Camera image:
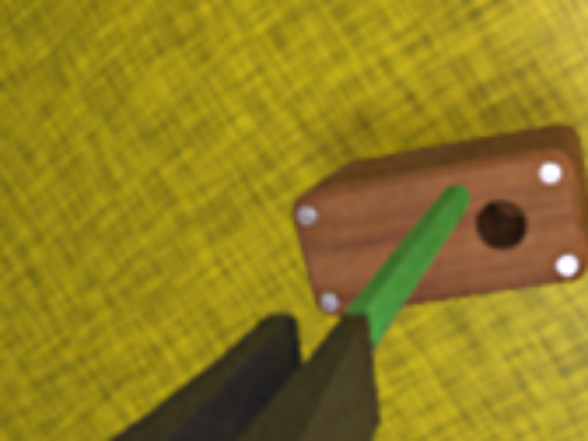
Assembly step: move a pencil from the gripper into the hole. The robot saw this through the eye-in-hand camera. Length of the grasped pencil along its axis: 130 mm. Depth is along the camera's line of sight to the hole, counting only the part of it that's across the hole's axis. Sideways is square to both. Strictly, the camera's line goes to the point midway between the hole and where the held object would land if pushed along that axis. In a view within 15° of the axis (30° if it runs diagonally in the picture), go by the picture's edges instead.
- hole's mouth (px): (501, 225)
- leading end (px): (466, 185)
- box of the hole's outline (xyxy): [475, 199, 527, 250]
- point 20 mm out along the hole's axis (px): (490, 247)
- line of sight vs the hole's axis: 17 degrees
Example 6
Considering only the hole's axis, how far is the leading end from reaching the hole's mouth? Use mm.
Can't tell exactly at this size: about 0 to 15 mm. A closer look would settle it.
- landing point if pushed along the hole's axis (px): (467, 184)
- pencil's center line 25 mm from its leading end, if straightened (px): (448, 209)
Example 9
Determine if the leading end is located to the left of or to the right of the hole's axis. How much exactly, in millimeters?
12.8 mm left
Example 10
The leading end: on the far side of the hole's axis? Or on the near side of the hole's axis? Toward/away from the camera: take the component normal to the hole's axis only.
near side
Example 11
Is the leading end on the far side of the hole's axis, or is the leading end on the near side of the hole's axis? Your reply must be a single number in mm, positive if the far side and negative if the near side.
-4.6
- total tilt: 0 degrees
